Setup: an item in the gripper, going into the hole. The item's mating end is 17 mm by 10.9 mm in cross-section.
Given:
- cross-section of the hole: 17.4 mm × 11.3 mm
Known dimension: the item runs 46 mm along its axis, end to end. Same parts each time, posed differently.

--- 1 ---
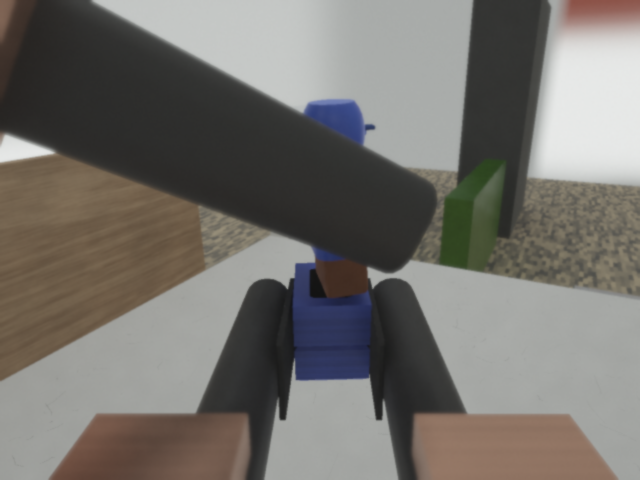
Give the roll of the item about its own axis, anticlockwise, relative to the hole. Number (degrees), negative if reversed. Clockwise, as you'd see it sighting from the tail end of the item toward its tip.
9

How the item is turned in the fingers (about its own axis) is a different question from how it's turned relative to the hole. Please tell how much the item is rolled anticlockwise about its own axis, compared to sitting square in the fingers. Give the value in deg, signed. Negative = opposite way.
-12

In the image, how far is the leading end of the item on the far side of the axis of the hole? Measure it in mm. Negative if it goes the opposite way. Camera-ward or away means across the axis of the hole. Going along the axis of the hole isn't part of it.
-3

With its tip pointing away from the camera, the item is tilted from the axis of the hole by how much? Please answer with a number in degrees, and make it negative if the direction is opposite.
0

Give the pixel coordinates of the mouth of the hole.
(329, 282)

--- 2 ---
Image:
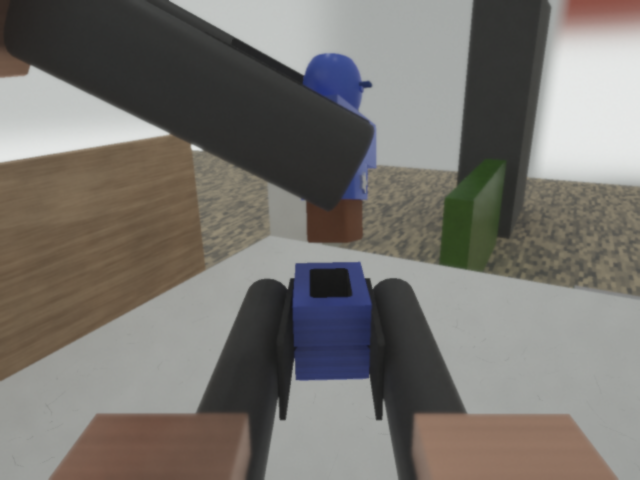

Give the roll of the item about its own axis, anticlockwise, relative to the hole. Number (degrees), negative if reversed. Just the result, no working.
-20

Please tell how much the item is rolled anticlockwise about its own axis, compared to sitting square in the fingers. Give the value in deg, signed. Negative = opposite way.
-20

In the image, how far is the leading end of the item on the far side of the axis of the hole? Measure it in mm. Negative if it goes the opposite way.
0

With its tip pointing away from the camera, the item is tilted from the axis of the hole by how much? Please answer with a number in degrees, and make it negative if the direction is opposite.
-19

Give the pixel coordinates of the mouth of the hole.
(329, 282)

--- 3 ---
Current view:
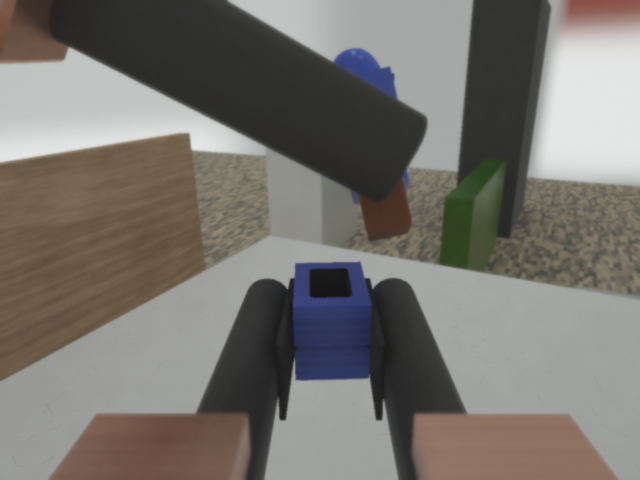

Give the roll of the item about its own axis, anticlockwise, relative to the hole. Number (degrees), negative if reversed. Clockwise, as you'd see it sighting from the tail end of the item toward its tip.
-6

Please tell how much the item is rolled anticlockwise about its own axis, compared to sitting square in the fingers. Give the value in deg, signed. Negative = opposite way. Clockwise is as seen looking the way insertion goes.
-6

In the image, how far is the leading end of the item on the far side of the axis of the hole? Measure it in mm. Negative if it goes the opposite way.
-5

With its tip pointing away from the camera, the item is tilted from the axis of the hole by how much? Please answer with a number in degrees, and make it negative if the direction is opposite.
-30

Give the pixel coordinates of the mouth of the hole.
(329, 282)

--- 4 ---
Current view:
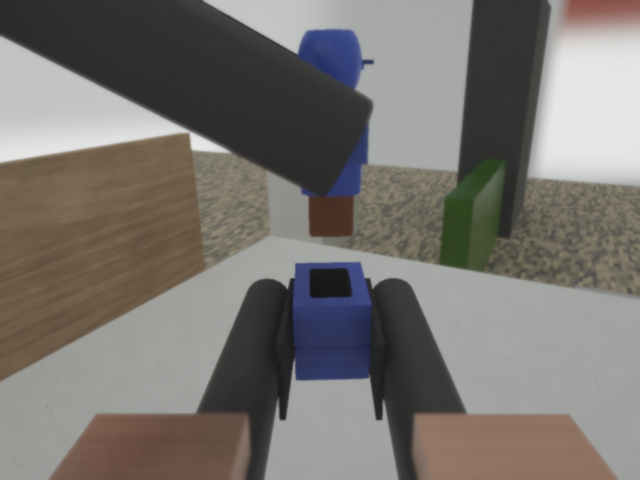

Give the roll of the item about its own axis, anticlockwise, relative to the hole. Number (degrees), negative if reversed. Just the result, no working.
0

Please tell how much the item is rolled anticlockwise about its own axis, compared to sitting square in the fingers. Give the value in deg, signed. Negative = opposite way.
0

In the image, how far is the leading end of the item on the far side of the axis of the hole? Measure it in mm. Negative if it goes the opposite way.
0

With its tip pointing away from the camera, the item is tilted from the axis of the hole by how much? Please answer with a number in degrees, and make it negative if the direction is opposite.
0

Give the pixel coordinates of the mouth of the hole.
(329, 282)

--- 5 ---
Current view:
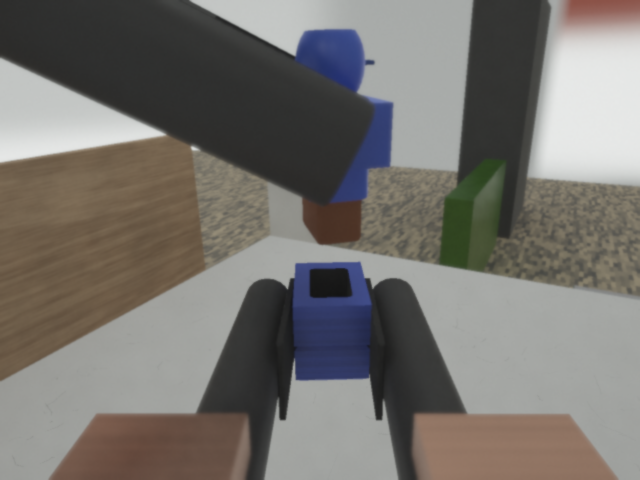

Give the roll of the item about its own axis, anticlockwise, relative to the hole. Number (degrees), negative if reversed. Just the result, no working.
14

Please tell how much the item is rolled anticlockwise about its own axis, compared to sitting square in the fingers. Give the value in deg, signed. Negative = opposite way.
14

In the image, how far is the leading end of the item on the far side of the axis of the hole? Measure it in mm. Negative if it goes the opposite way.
-4

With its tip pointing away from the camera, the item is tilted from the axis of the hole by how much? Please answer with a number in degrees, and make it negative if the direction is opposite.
0

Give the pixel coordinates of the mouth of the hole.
(329, 282)

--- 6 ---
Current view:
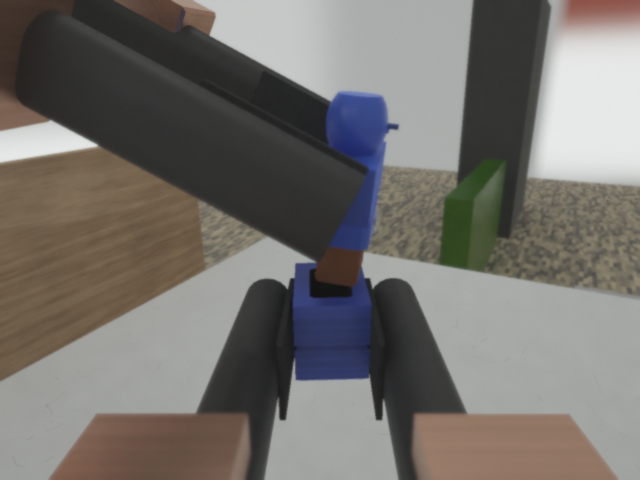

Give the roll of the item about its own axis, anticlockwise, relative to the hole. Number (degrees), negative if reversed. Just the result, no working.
-12

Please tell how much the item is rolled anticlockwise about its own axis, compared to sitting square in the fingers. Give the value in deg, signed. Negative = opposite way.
0

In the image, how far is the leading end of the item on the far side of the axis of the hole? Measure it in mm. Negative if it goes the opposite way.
0

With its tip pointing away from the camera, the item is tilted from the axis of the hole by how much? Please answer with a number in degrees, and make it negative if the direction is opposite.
0

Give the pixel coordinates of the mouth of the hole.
(329, 282)

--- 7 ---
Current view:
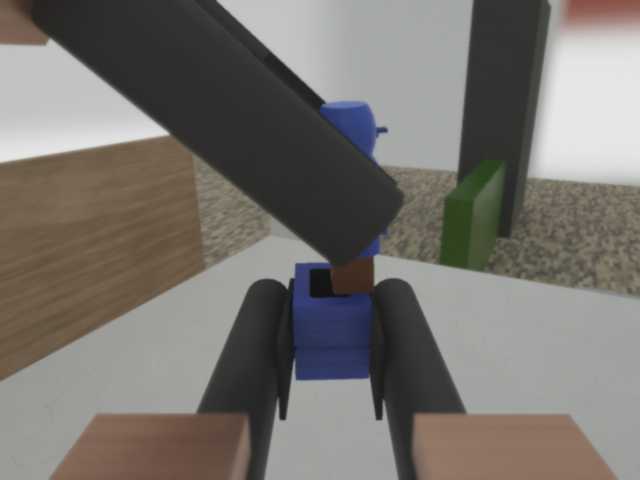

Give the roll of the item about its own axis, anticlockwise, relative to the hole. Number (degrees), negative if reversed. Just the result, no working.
0

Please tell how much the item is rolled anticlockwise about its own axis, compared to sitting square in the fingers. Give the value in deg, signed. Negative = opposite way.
0

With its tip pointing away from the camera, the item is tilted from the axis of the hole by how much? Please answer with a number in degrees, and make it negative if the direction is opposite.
0

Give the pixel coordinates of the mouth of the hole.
(329, 282)
